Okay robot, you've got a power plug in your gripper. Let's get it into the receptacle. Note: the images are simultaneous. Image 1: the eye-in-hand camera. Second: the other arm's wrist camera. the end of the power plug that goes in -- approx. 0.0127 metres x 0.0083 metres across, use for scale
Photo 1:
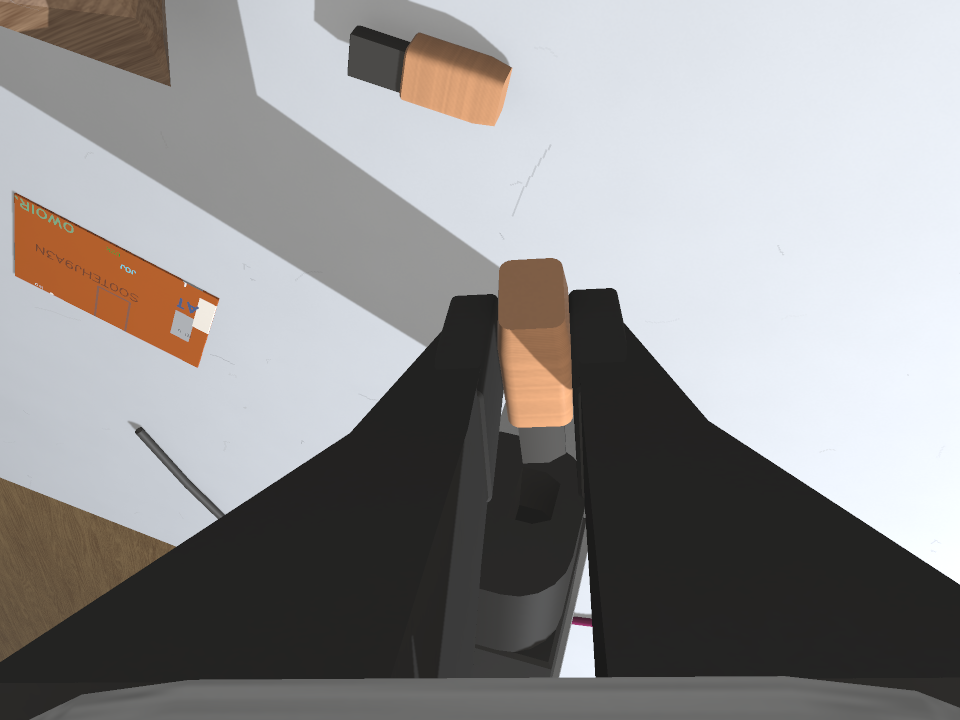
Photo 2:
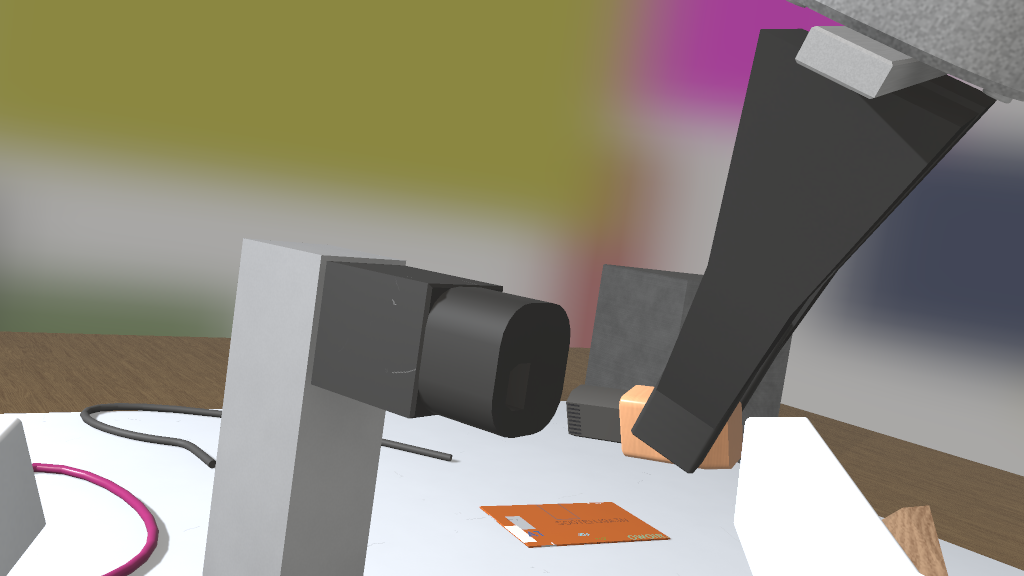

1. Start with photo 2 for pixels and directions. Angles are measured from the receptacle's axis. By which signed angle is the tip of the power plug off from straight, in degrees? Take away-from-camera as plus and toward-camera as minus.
-3°
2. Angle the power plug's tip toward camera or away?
away
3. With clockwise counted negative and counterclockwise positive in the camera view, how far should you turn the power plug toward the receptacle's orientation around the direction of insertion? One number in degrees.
-14°
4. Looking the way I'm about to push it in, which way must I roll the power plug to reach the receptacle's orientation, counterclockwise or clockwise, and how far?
Clockwise, 14°.
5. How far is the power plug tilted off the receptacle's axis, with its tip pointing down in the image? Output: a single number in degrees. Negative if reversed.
8
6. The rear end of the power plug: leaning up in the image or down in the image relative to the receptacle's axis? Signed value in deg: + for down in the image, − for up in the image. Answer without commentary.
-8
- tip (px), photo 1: (543, 435)
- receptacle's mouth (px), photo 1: (535, 496)
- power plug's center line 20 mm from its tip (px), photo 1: (538, 377)
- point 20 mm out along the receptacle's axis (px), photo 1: (541, 441)
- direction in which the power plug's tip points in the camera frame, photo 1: [0.11, 0.59, 0.80]
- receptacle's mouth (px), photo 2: (517, 387)
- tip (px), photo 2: (574, 412)
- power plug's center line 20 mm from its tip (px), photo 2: (644, 422)
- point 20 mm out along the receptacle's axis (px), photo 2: (577, 404)
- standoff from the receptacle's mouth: 19.3 mm
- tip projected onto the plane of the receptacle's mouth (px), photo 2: (516, 394)
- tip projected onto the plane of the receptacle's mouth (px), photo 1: (537, 488)
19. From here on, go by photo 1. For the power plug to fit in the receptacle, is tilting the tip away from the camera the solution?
No
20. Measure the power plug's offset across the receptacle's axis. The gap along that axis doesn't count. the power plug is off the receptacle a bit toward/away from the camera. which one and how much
away, 2.1 mm
